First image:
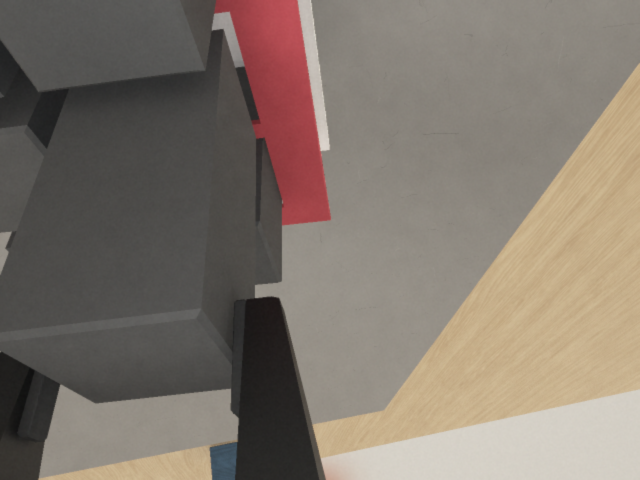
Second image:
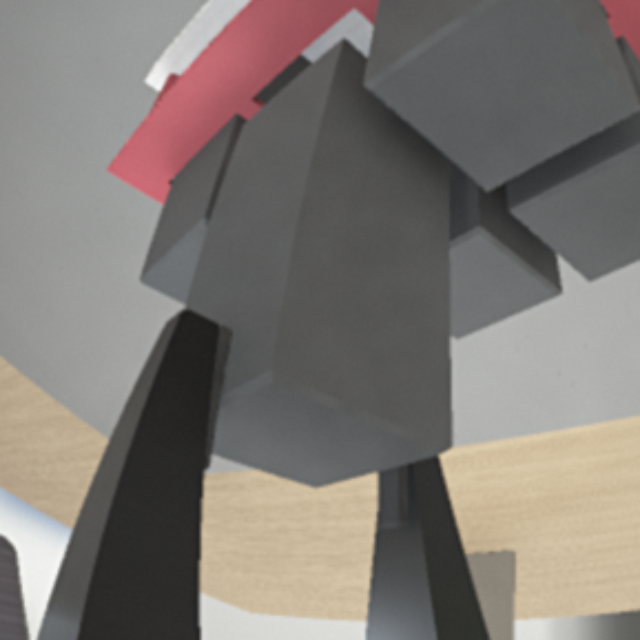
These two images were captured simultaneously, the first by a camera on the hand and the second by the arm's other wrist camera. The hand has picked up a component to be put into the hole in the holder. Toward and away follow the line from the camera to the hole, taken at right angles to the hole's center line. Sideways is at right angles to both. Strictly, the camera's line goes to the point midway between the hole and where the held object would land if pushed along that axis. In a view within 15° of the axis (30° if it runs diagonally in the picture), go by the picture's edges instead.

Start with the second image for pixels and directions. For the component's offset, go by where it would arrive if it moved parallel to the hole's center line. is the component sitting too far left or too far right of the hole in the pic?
too far left

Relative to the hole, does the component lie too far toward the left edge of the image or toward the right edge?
It lies too far toward the left edge.

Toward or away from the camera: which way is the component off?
Away from the camera
